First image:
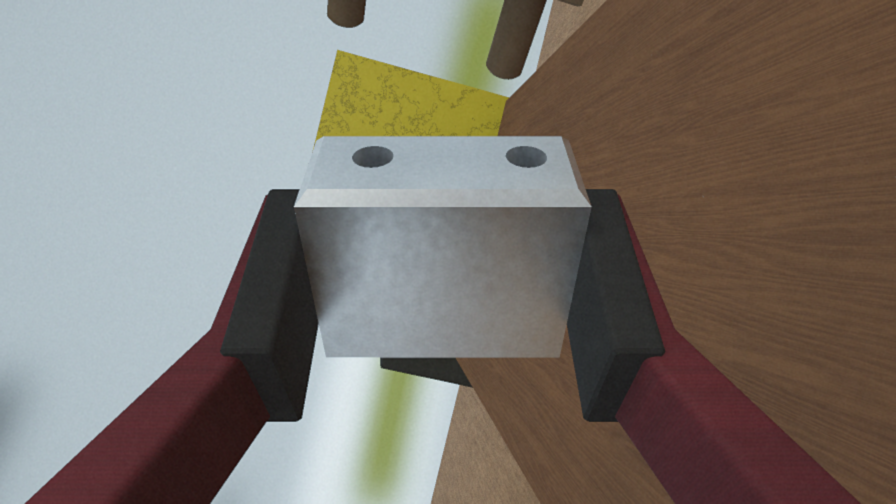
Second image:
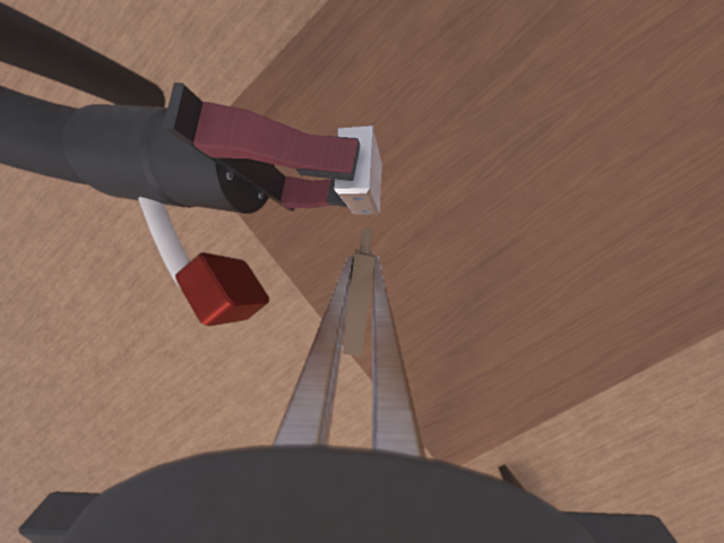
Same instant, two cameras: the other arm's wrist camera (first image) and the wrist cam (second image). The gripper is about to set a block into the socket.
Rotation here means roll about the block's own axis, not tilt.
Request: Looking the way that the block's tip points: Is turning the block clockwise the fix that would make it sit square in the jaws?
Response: no

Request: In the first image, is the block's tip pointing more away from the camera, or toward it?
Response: away

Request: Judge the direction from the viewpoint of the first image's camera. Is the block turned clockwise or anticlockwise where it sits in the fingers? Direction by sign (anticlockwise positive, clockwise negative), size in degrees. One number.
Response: -3

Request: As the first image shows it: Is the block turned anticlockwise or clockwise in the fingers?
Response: clockwise
